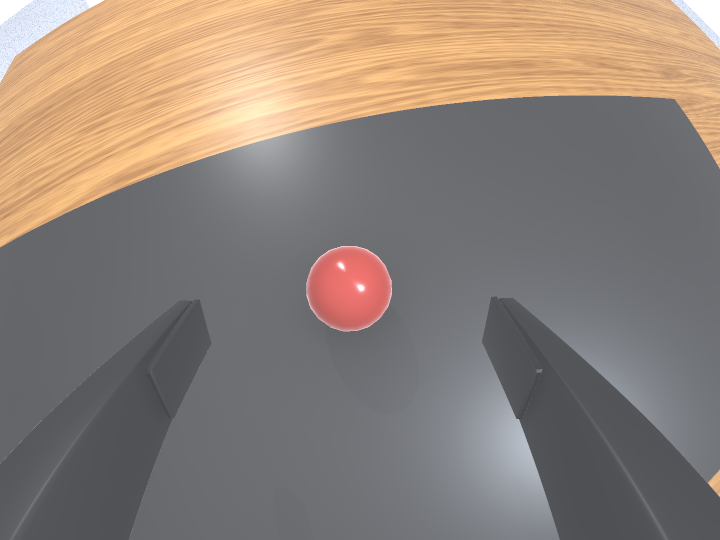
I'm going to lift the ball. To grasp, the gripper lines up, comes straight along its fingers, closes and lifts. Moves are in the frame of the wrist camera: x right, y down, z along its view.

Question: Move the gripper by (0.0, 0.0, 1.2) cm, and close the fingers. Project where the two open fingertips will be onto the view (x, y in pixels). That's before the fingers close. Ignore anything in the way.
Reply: (220, 316) and (472, 314)

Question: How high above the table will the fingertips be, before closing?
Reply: 3.3 cm

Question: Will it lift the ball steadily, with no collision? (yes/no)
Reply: no
